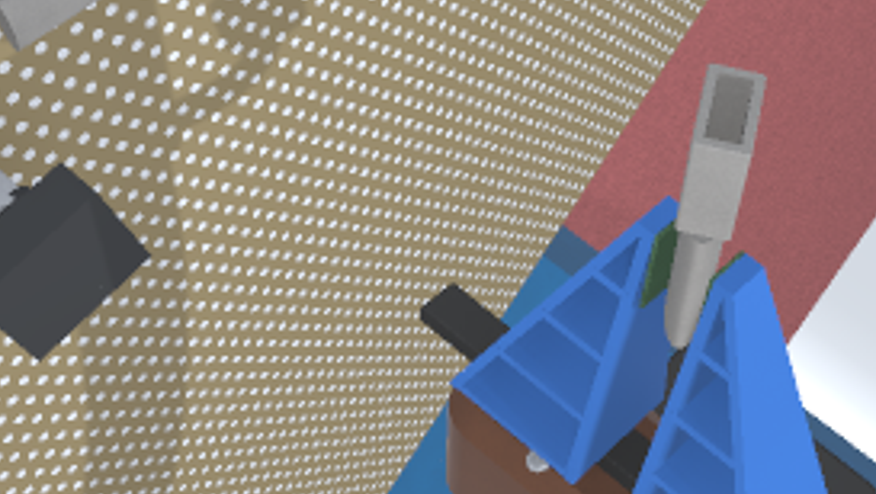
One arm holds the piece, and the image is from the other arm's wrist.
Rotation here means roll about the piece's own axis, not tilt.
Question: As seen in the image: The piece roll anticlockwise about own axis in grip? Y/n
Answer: yes
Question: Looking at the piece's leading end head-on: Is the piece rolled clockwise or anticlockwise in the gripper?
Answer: anticlockwise
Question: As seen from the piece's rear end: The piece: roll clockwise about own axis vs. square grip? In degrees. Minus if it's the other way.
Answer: +30
